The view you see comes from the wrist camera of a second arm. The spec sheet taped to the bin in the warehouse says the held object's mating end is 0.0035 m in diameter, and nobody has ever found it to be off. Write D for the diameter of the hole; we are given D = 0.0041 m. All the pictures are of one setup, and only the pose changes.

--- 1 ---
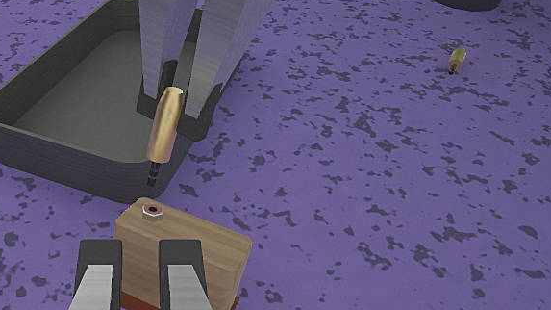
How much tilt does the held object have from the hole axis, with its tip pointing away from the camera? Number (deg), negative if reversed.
+2

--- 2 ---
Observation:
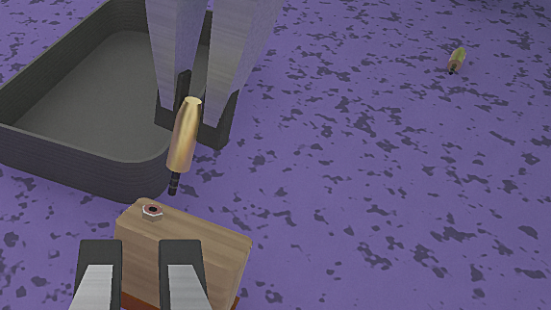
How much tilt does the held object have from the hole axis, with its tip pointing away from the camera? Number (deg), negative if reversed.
+3

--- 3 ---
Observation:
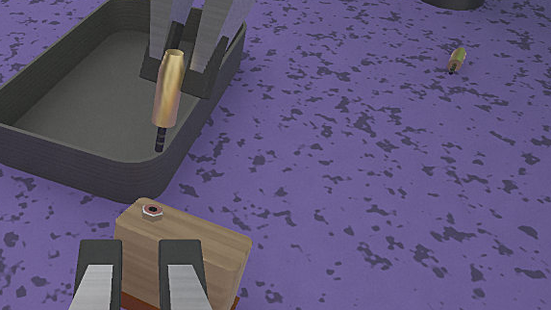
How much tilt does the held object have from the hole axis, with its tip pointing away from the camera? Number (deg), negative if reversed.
+6

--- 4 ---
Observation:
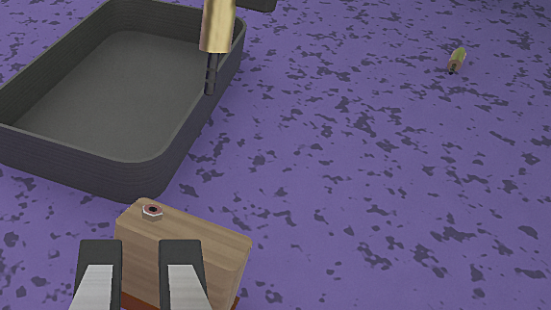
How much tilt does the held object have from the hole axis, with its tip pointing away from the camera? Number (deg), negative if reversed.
-3

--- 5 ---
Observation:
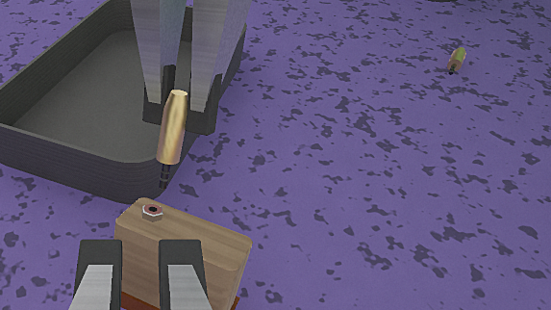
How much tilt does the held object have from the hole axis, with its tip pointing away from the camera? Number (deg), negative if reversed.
0

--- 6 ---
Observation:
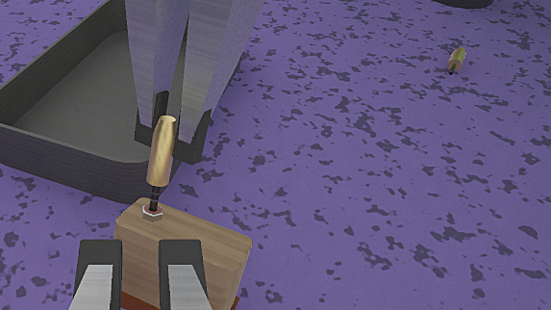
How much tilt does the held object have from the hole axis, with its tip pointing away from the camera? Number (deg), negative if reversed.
0

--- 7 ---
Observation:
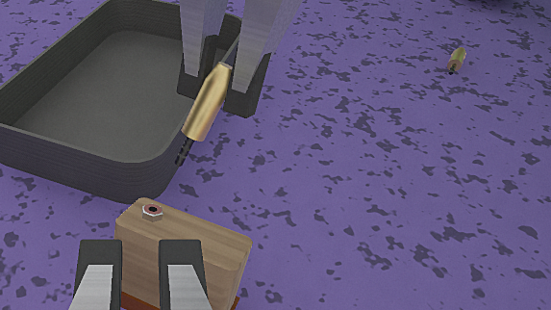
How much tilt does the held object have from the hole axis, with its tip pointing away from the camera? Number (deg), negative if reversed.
-3

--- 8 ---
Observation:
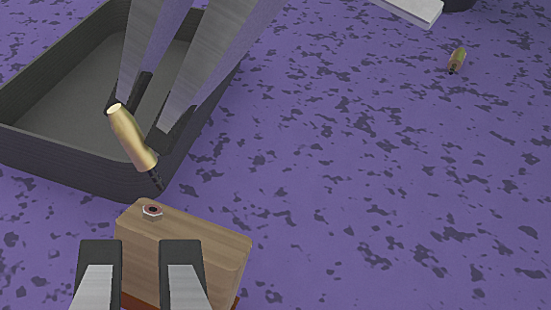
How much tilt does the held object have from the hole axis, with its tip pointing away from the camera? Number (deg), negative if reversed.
+10
